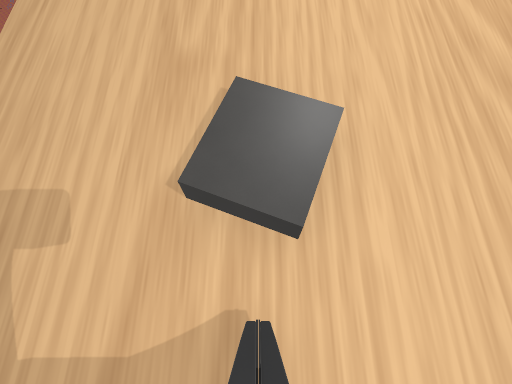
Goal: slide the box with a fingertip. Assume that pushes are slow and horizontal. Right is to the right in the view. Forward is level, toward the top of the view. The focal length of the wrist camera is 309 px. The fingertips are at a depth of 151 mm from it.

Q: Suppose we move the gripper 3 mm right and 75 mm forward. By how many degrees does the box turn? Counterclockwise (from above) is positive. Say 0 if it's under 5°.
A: 0
